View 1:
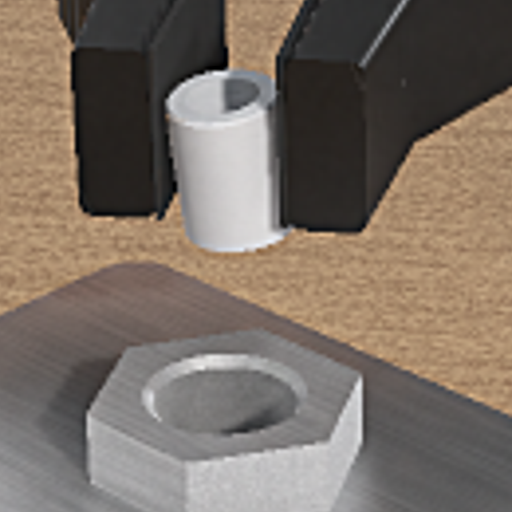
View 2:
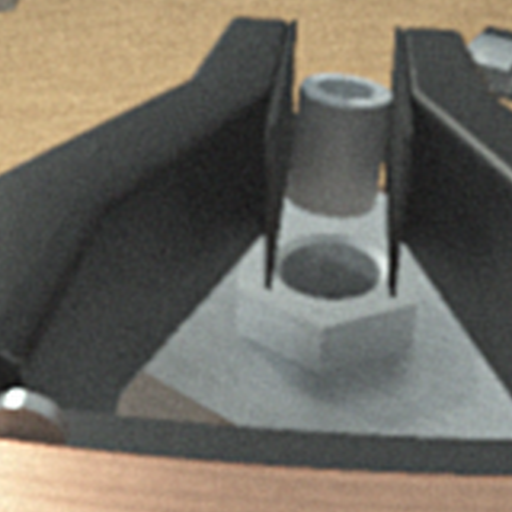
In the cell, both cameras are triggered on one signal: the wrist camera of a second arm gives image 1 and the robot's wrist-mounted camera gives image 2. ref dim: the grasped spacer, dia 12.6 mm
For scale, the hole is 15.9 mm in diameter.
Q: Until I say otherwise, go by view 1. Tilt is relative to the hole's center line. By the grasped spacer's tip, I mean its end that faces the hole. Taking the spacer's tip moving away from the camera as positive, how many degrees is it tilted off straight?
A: 4°
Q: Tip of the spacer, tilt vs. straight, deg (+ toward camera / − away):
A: -4°
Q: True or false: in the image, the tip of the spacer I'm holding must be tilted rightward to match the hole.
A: False
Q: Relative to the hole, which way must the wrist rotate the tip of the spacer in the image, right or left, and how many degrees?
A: Left, 6 degrees
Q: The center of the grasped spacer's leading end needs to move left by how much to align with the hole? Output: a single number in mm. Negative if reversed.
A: 2
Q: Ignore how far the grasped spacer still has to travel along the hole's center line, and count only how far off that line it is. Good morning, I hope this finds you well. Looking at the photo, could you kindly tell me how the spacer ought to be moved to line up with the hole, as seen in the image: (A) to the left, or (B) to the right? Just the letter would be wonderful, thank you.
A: A
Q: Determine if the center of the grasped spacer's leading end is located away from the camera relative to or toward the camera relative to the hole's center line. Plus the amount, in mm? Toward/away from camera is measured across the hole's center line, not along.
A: Away, 8 mm
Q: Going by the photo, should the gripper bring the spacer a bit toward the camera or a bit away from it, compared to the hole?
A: A bit toward the camera, 8 mm.
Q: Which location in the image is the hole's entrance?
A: [224, 393]
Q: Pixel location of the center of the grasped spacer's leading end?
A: [241, 221]
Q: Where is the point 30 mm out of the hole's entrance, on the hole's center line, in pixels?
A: [216, 145]
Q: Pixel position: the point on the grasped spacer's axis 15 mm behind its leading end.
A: [223, 102]
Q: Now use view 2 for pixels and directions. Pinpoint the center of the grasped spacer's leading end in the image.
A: [330, 197]
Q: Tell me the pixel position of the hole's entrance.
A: [330, 264]
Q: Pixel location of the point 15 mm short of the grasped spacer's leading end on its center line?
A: [346, 94]
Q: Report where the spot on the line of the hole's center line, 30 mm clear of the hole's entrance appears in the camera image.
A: [341, 86]
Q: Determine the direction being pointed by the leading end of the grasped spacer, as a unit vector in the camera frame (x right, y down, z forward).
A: [-0.14, 0.91, 0.39]
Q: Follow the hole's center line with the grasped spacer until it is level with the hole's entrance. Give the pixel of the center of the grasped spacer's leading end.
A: [324, 296]
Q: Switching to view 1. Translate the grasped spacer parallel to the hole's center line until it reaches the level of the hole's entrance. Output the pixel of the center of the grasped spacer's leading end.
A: [245, 358]
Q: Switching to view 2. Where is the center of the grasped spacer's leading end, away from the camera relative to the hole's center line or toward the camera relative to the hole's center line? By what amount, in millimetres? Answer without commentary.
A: Toward, 8 mm
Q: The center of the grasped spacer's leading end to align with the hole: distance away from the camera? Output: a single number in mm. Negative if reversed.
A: 8
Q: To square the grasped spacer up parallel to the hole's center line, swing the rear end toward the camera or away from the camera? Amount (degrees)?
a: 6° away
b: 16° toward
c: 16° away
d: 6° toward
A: d
